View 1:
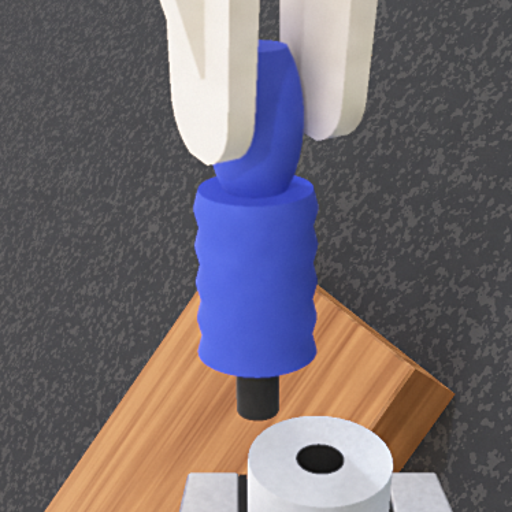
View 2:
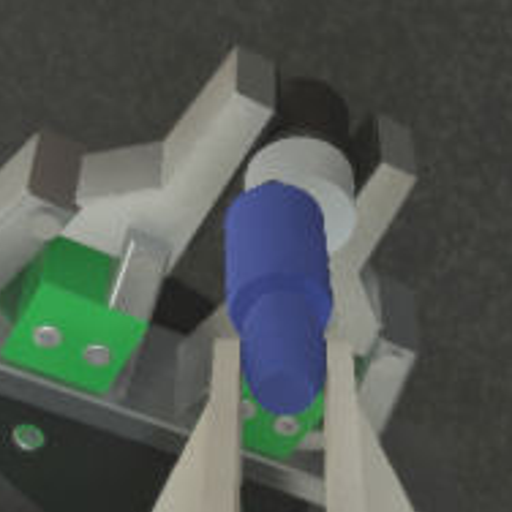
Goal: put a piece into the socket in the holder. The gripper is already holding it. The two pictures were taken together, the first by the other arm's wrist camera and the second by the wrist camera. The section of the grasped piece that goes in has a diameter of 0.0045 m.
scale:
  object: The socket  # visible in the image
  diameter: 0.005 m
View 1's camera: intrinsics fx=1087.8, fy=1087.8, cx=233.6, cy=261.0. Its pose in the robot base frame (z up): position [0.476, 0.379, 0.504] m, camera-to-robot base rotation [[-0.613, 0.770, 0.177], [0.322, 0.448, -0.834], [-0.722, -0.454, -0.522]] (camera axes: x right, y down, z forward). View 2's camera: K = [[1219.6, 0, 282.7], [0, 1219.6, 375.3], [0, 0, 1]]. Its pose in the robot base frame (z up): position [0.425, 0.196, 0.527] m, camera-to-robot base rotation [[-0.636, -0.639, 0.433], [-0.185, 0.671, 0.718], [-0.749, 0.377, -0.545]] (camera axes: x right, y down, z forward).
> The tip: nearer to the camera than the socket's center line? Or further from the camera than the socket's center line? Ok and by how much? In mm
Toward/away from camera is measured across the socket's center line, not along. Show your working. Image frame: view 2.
View 2: tip at (272,194), socket at (299,219)
View 1: tip at (257,410), socket at (320,458)
Let g be the gap along the axis, d the offset away from view 2's camera, and s the offset to the right in view 2
s ≈ -3.5 mm
In view 2 it looks -3.2 mm out along the axis: 0.64 g + 0.77 d + 0.01 s = -3.2
In view 1 it looks 4.5 mm out along the axis: 0.78 g - 0.51 d + 0.36 s = 4.5
Solving: g = 3.0 mm, d = -6.6 mm
Answer: nearer, 6.6 mm

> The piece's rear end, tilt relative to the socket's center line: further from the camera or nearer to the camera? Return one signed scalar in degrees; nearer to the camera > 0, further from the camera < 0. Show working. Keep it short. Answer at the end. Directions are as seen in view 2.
If it were straight, the piece would be seen about 39° from end-on
It's seen about 32° from end-on
Its rear end leans 39 - 32 = 7° nearer to the camera, so its tip points further from the camera
Answer: 7

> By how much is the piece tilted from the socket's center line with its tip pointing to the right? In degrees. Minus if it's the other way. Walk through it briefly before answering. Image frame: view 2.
Tip at (272,194)
30 mm back along its center line: (282,344)
If it were straight, that would be at (271,366)
The difference has a component of 11.8 px to the right
At about 9.2 px/mm, that's 11.8 / 9.2 = 1.3 mm
Its rear end leans asin(1.3 / 30) = 2° that way, so its tip points to the left
Answer: -2
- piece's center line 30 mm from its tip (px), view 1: (255,131)
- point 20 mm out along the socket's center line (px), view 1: (328,289)
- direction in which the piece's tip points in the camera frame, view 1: [0.02, 0.93, 0.37]
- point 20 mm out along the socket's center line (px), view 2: (301,326)
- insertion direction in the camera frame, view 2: [0.00, -0.73, 0.68]
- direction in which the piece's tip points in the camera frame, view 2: [-0.04, -0.65, 0.76]
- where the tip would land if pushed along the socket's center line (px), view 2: (273,179)
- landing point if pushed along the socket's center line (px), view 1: (257,434)
